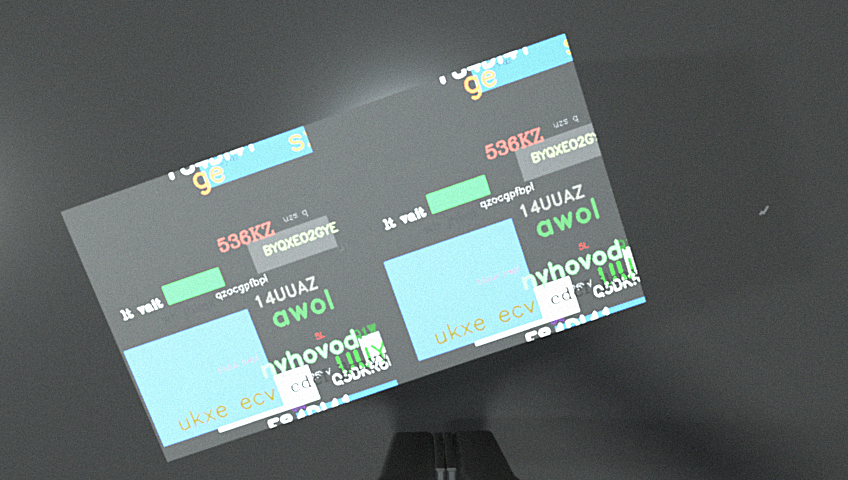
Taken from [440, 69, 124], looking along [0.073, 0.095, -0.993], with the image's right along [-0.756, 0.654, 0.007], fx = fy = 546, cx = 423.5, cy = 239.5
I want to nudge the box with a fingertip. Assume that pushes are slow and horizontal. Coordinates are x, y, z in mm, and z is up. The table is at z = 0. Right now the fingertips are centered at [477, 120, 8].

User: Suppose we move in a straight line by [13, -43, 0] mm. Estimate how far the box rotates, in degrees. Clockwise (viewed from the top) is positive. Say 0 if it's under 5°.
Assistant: 18
